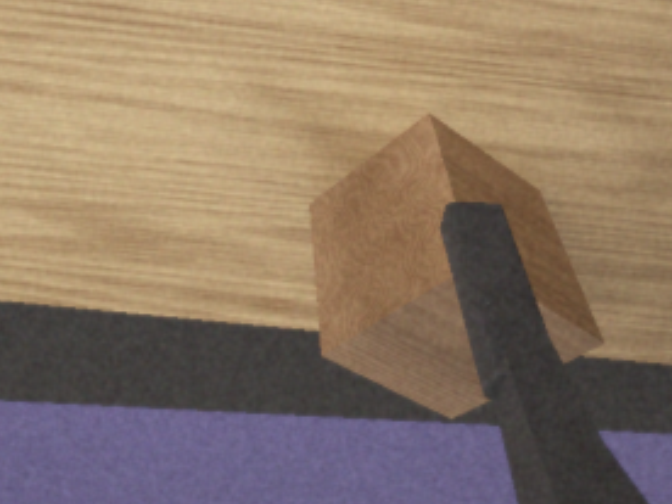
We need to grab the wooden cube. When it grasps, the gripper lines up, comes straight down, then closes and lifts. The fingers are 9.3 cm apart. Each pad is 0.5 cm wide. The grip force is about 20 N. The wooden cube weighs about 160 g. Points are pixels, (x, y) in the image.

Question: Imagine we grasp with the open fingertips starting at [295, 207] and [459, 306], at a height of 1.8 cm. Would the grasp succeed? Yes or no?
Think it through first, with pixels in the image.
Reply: Way in: clear.
The fingers overlap it by 4.6 cm from their tips.
Width at the pads: 6.3 cm
Once gripped, the pads press on it head-on.
Weight: about 160 g
Center of mass: [440, 265], 2.3 cm horizontally from the middle of where it's gripped
The pads can hold that.
Answer: Yes
